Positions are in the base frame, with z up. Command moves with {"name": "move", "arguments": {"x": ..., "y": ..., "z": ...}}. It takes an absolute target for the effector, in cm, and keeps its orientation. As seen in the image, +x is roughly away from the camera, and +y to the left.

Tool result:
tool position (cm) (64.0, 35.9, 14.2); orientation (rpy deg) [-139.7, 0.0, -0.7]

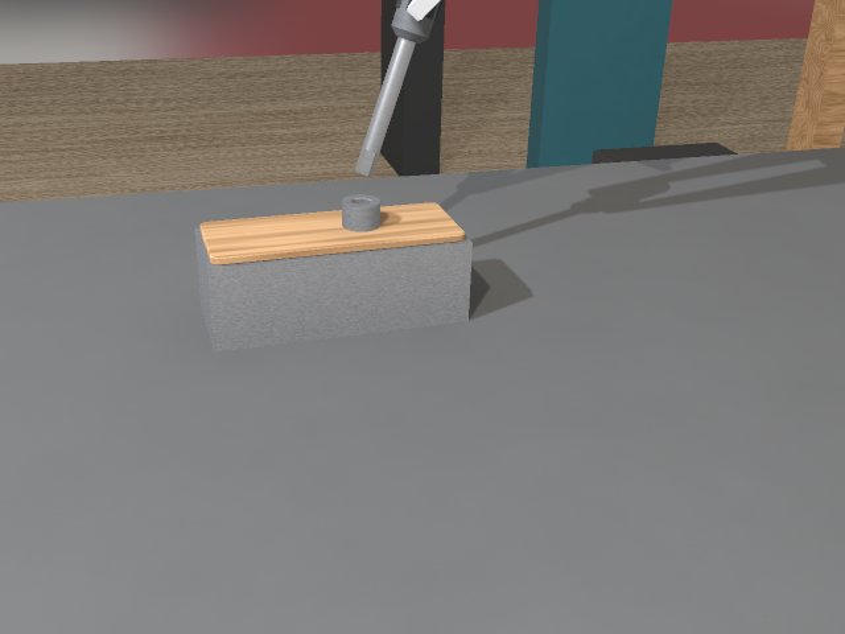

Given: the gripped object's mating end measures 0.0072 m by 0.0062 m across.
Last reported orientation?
[-139.7, 0.0, -0.7]
